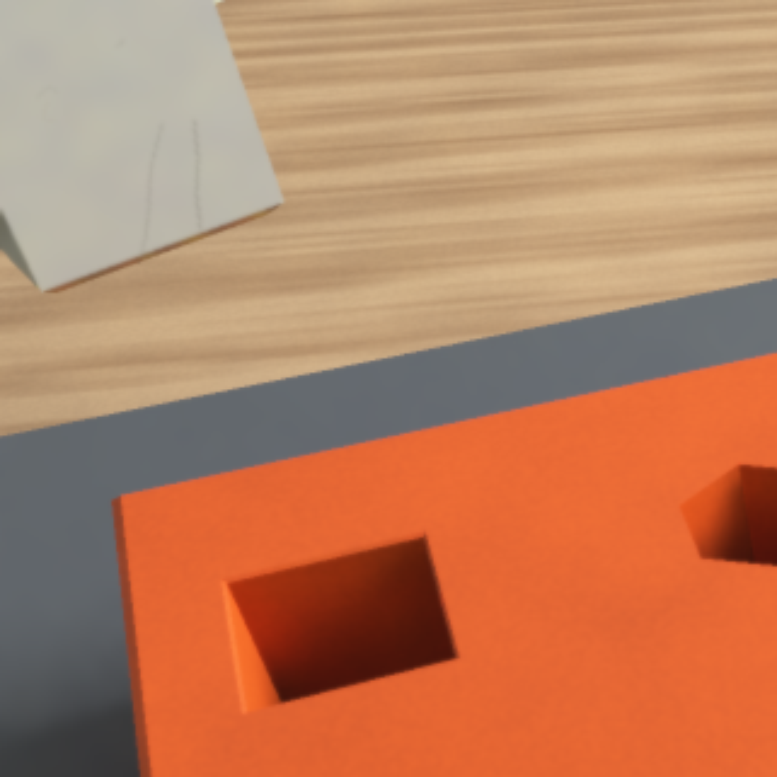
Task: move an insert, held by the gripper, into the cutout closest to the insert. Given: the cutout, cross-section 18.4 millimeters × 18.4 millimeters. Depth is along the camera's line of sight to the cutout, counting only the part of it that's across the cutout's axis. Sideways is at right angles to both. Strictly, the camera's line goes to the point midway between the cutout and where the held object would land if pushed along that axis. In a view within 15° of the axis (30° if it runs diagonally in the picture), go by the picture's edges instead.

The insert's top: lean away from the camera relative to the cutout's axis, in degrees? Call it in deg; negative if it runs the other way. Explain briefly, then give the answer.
Tip at (118, 207)
10 mm back along its center line: (66, 85)
If it were straight, that would be at (66, 85)
The difference has a component of 0.0 px away from the camera
At about 6.72 px/mm, that's 0.0 / 6.72 = 0.0 mm
Its top leans asin(0.0 / 10) = 0° that way
Answer: 0
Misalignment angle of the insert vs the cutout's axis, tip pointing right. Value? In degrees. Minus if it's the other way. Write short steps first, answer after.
Tip at (118, 207)
10 mm back along its center line: (66, 85)
If it were straight, that would be at (66, 85)
The difference has a component of 0.0 px right
At about 15.33 px/mm, that's 0.0 / 15.33 = 0.0 mm
Its top leans asin(0.0 / 10) = 0° that way
Answer: 0
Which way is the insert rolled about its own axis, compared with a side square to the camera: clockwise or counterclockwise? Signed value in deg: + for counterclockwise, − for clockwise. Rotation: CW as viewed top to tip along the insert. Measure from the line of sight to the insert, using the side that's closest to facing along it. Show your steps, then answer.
Across its tip, its midline runs from (11, 245) to (219, 172)
Square to the camera, that would run from (5, 234) to (227, 182)
So it's rolled about 13° counterclockwise
Answer: 13
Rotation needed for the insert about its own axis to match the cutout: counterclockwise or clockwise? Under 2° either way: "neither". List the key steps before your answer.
Across its tip, its midline runs from (11, 245) to (219, 172)
Matched to the cutout, that would run from (3, 227) to (229, 188)
So it's rolled about 20° counterclockwise
Answer: clockwise
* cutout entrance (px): (338, 617)
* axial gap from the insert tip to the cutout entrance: 44.9 mm
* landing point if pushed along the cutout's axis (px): (299, 628)
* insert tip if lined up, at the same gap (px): (168, 198)
